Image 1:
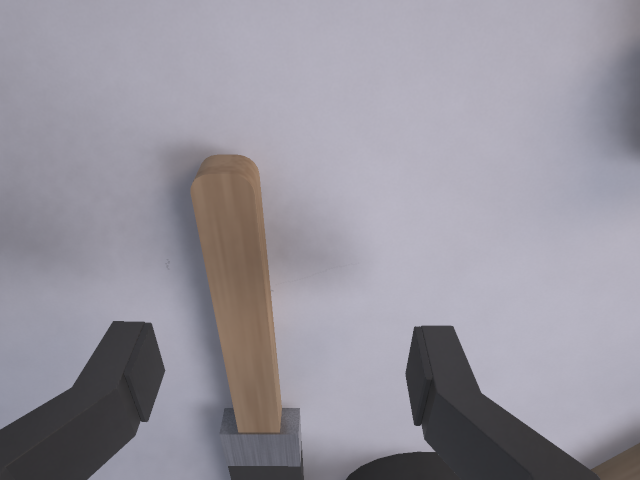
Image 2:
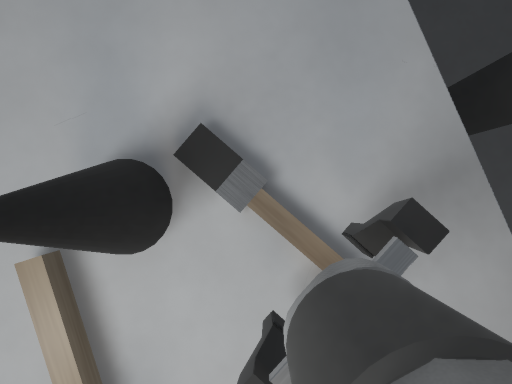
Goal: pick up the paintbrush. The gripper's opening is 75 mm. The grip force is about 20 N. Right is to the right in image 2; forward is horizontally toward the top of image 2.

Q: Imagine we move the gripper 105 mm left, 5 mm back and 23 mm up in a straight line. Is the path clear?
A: Yes
